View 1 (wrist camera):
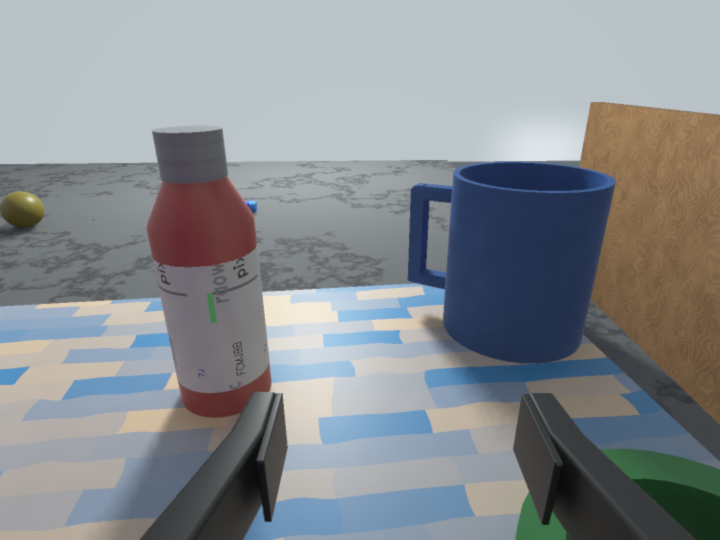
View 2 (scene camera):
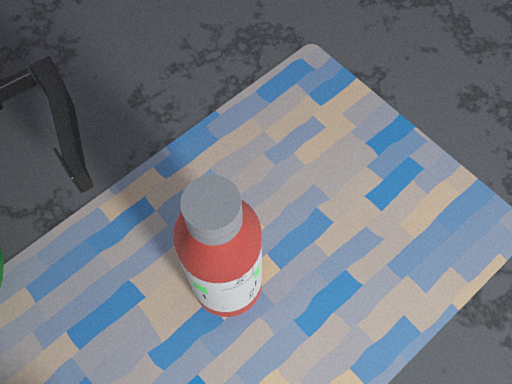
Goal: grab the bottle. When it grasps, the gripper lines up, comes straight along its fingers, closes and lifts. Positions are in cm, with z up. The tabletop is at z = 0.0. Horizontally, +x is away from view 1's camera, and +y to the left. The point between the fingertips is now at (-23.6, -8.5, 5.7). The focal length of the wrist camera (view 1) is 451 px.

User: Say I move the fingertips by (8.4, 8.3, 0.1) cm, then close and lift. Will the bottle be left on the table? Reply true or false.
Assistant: false
